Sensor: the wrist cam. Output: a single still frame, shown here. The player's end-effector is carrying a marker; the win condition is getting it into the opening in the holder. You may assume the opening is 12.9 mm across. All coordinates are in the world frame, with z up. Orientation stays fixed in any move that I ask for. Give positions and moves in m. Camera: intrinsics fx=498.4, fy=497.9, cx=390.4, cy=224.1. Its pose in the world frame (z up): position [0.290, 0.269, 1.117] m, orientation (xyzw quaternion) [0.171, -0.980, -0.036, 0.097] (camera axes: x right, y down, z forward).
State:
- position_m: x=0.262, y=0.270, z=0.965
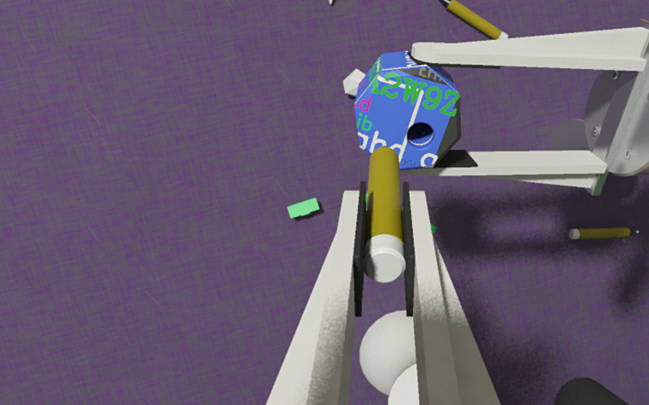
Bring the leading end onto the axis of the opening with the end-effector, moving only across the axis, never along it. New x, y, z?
x=0.244, y=0.269, z=0.965
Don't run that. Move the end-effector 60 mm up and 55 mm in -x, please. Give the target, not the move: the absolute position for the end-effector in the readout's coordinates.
x=0.207, y=0.270, z=1.025
